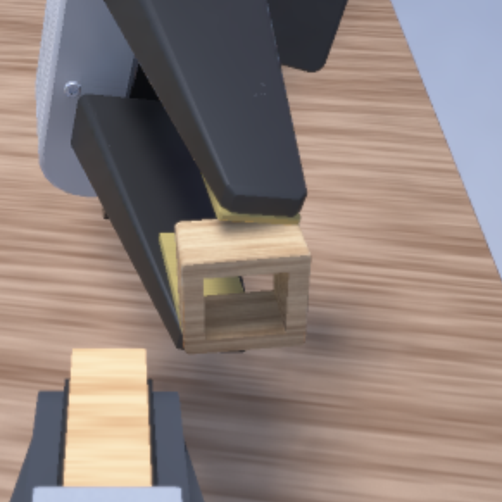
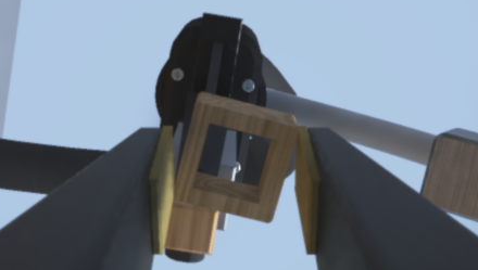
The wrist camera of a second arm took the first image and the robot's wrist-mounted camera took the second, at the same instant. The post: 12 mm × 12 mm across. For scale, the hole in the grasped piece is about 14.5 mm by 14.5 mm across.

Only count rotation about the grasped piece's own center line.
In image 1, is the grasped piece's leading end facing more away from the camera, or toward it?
toward
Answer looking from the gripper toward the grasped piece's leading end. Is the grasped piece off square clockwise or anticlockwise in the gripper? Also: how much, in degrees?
clockwise, 15°
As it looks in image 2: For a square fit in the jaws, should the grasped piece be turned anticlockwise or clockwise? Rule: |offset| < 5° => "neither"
anticlockwise
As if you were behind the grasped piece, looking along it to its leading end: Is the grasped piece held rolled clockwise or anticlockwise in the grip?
clockwise
